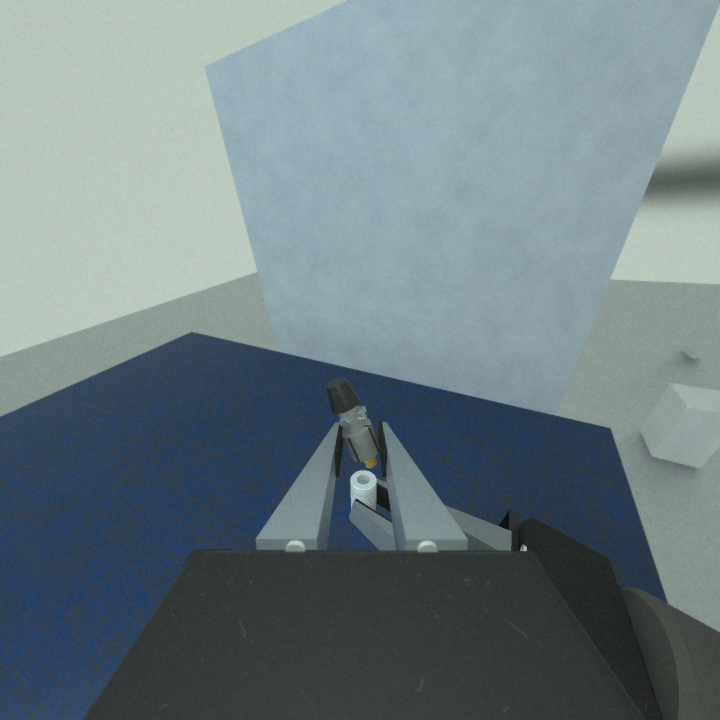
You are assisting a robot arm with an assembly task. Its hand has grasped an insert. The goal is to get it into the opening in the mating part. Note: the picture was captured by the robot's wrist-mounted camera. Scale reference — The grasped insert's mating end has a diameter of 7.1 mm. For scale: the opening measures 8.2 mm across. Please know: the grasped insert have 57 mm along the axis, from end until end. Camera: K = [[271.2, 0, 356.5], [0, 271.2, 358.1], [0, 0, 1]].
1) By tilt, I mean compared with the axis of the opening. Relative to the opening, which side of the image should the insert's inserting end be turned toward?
Left
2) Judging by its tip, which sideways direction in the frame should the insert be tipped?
Left
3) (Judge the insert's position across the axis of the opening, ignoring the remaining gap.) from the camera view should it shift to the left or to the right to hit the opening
to the left
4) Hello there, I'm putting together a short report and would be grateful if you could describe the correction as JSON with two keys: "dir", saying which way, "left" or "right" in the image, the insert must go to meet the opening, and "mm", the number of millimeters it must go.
{"dir": "left", "mm": 4.9}
